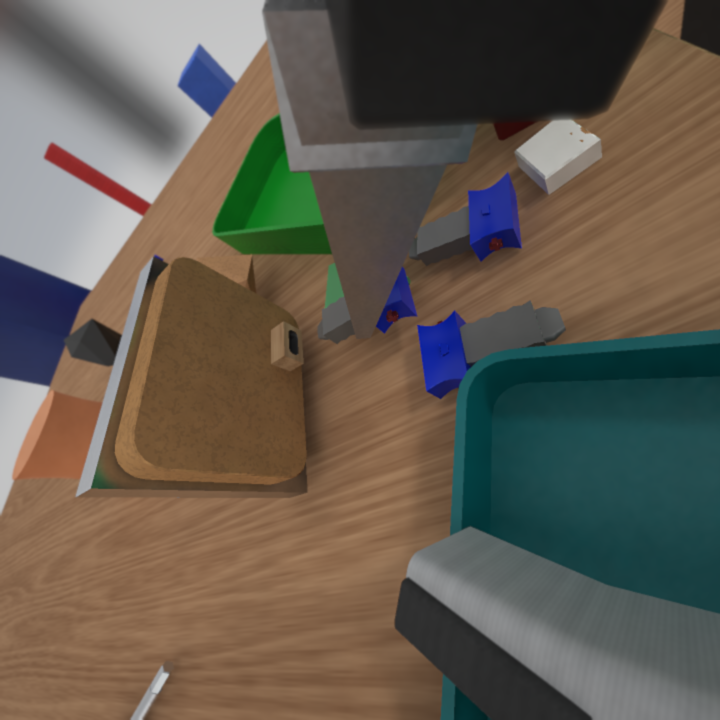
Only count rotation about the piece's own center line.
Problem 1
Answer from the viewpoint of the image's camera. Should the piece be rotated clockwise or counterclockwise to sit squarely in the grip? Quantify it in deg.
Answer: 0°
